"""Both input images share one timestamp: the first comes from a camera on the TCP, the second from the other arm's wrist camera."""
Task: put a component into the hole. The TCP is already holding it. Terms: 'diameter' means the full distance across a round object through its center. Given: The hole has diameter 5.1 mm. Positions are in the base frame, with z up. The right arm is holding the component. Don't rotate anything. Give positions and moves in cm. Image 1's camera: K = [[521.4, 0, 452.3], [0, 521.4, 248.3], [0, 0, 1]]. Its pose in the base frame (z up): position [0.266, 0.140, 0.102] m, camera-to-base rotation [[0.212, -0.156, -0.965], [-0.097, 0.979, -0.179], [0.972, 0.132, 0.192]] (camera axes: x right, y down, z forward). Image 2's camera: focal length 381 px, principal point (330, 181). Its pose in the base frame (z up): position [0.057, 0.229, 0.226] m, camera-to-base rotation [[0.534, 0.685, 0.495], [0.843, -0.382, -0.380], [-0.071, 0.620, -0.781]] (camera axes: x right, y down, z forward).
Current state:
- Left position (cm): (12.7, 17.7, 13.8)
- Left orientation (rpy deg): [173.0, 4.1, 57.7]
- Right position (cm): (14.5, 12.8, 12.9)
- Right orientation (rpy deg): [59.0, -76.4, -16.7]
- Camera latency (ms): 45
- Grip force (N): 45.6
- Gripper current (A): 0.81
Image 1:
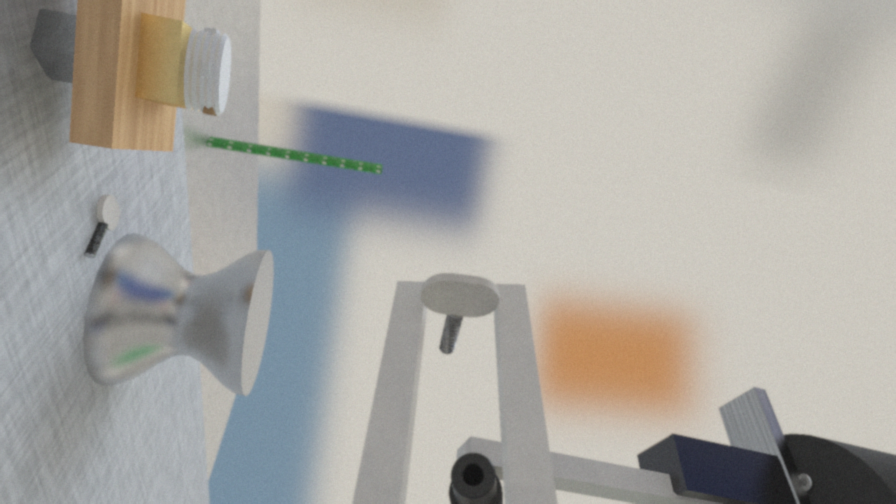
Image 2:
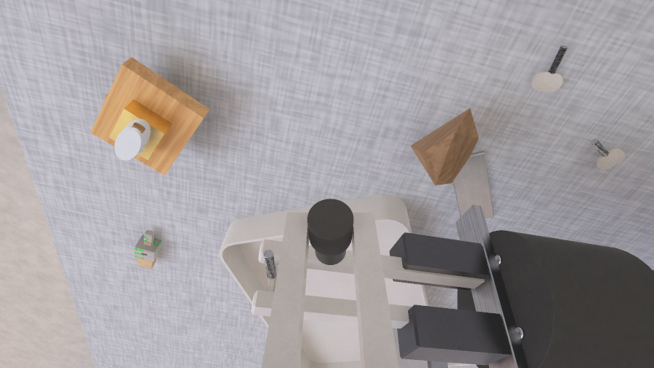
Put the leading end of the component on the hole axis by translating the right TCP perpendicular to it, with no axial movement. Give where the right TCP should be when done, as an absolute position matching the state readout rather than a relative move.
(16.0, 14.8, 13.3)
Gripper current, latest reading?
0.81 A
